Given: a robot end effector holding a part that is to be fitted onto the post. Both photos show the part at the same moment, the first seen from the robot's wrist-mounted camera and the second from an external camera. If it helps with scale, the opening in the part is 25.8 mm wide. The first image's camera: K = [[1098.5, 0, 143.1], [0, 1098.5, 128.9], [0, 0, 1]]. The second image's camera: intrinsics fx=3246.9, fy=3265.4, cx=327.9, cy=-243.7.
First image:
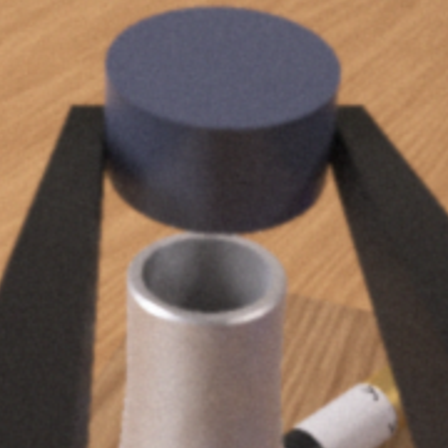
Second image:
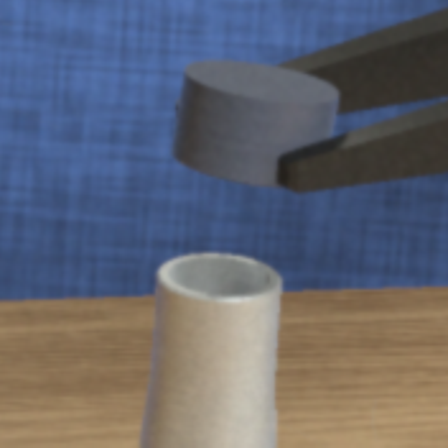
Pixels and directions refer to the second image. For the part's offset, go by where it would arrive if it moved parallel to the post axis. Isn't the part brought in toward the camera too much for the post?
No
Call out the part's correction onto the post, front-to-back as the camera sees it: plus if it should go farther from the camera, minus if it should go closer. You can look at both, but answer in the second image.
-3.5 mm
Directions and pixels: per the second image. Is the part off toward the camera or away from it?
away
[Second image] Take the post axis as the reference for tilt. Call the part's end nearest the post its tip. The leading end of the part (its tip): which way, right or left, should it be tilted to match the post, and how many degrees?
Right, 5°
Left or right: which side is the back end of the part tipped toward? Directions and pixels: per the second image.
Right
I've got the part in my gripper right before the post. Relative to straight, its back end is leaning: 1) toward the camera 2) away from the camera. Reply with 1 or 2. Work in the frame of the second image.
2
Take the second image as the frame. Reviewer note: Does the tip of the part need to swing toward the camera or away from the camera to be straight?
The tip needs to swing 5° away from the camera.
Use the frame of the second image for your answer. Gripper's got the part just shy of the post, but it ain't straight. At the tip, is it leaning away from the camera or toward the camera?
Toward
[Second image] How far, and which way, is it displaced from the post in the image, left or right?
4.0 mm right
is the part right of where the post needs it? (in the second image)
yes
